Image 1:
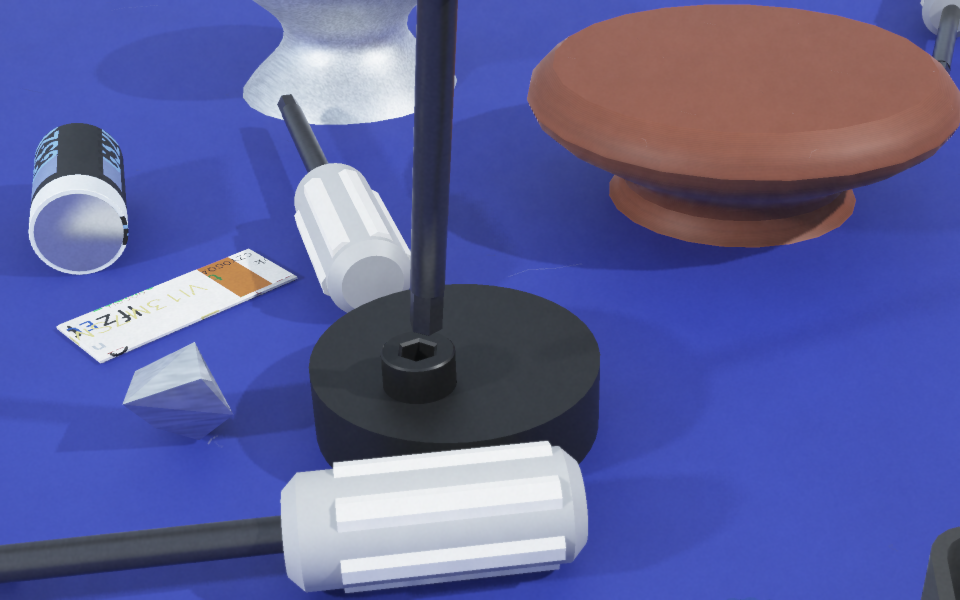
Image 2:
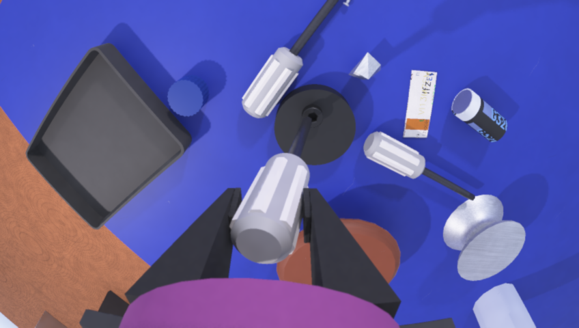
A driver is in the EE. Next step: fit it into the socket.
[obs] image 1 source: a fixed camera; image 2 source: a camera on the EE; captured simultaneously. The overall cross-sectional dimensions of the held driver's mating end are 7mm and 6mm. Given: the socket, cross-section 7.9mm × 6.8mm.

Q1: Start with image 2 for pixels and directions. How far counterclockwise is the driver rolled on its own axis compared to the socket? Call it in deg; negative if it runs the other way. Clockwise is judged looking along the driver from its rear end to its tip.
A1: 14
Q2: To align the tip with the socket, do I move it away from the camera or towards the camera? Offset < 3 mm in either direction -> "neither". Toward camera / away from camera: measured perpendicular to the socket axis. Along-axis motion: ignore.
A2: neither
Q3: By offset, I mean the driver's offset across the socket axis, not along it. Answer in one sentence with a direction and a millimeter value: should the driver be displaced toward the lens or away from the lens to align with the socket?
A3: It should be displaced 1 mm away from the lens.
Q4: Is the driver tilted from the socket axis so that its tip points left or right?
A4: Right
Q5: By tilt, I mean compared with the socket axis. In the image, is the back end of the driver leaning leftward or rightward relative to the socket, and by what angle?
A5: Leftward, 8°
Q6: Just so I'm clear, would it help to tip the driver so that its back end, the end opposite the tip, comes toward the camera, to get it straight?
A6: No
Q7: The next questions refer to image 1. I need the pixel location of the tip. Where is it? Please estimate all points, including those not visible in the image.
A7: (426, 326)
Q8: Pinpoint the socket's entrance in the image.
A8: (417, 349)
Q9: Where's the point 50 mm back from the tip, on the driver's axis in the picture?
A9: (433, 110)
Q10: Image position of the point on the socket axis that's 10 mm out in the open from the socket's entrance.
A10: (415, 308)
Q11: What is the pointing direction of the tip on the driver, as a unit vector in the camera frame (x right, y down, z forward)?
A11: [-0.05, 0.79, 0.61]
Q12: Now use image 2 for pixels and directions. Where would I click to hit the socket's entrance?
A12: (312, 117)
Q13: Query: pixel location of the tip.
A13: (307, 120)
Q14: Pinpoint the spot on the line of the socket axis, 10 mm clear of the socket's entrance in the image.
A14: (313, 122)
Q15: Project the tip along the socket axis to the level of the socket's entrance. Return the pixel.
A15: (307, 117)
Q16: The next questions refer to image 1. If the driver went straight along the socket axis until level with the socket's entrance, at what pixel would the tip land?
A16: (427, 358)
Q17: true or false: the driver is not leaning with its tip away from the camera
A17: false
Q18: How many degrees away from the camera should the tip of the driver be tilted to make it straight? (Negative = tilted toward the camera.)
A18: -8°
